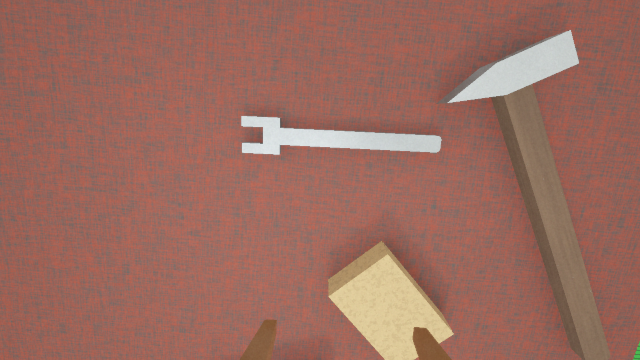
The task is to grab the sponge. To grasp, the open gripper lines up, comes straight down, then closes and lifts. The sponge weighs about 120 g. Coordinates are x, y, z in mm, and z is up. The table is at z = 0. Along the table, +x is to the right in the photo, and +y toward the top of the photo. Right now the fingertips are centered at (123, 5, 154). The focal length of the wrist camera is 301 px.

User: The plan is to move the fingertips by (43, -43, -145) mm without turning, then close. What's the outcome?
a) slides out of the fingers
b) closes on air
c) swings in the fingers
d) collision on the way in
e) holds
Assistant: a

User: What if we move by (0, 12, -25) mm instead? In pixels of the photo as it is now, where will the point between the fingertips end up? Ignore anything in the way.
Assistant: (341, 263)
